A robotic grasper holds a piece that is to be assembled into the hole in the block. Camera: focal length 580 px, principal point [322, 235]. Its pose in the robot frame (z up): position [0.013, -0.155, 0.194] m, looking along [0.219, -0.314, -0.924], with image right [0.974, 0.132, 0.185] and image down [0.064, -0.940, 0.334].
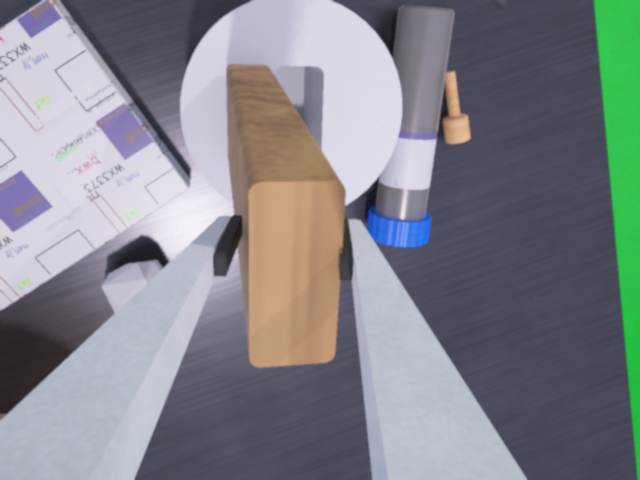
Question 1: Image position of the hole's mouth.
[299, 118]

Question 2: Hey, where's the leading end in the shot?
[248, 114]

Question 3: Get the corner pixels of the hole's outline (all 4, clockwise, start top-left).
[275, 65], [324, 66], [321, 167], [274, 168]

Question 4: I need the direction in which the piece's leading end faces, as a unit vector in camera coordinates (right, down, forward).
[-0.18, -0.41, 0.89]

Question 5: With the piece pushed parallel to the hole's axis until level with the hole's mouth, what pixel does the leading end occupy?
[248, 113]

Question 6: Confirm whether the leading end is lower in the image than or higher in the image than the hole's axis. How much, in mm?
2.3 mm higher

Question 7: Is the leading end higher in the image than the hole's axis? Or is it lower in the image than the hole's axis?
higher

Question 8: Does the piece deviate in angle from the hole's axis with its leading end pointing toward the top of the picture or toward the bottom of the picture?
up

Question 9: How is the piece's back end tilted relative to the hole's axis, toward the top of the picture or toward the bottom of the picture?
down

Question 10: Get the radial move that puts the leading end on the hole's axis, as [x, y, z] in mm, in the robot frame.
[19.3, 0.3, 0.0]

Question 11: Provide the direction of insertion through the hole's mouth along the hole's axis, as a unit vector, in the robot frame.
[0.00, 0.00, -1.00]

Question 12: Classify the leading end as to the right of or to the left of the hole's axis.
left

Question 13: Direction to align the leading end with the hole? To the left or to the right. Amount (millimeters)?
19.2 mm right

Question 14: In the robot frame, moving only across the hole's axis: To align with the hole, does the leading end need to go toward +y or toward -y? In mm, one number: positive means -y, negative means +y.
-0.3

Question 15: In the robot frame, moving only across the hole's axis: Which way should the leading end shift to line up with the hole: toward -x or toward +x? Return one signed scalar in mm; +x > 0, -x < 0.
19.3

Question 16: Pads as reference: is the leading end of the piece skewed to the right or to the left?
left
